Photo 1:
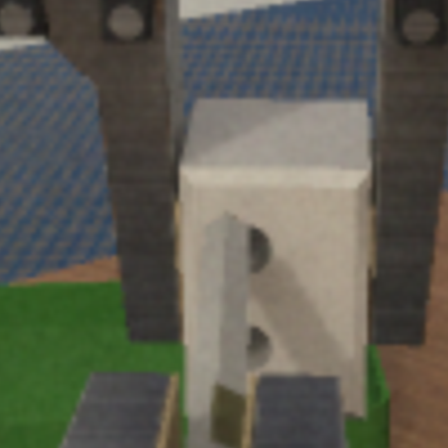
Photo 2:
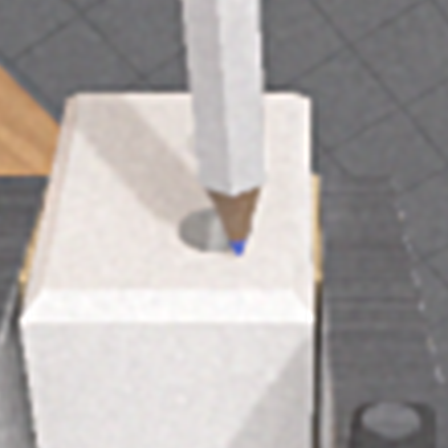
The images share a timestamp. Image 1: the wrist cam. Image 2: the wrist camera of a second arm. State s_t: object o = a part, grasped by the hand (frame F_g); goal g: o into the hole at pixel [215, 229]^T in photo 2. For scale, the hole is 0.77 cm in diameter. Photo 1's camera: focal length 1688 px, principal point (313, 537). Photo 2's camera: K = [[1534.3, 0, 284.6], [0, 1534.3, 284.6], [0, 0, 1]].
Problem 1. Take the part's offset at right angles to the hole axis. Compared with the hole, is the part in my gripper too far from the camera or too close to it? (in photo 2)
It's too close to the camera.
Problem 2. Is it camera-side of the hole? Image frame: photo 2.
Yes.
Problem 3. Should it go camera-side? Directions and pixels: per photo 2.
No.
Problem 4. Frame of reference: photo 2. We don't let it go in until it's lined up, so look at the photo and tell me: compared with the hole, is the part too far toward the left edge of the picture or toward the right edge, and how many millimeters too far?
Toward the right edge, 2 mm
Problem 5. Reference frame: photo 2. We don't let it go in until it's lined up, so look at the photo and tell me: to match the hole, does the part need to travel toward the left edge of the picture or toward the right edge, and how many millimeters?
Toward the left edge, 2 mm
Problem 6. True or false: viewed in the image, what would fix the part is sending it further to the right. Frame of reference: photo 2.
False
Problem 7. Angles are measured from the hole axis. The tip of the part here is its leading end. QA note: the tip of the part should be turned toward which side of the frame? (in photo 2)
Left
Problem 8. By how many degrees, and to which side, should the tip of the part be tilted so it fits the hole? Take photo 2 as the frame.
2° to the left
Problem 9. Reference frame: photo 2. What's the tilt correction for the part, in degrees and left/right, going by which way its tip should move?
2° left
